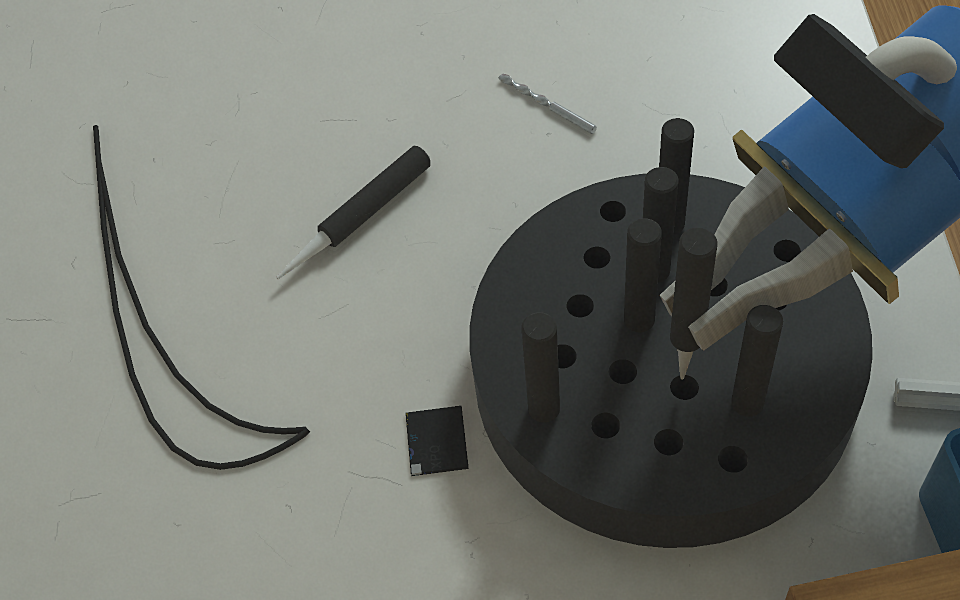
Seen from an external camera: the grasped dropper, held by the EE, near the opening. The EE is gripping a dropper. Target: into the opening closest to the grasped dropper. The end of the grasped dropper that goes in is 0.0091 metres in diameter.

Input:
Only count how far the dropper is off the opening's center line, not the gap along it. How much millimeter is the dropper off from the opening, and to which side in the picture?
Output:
2 mm to the left
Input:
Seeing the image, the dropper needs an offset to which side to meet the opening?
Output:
The right
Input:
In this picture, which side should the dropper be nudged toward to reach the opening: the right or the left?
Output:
It should be nudged toward the right.
